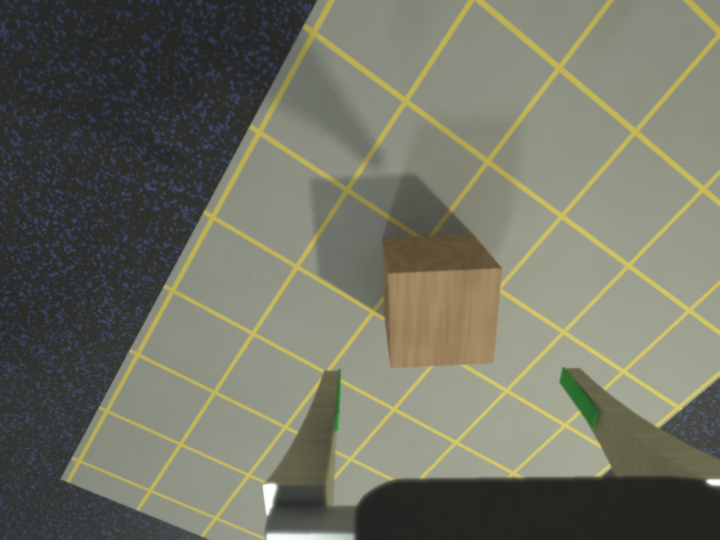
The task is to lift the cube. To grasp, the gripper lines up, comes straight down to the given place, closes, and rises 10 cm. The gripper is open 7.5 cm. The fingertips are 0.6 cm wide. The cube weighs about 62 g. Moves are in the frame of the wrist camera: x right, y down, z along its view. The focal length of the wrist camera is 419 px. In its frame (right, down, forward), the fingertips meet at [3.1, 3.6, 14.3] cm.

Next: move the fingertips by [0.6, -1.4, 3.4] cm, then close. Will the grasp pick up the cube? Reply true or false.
false

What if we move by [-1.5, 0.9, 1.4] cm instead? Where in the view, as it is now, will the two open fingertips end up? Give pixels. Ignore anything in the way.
[302, 389] and [502, 388]

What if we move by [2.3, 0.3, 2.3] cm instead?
[400, 368] and [588, 366]

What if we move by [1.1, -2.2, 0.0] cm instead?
[372, 311] and [591, 309]

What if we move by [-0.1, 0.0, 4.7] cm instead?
[342, 349] and [507, 348]
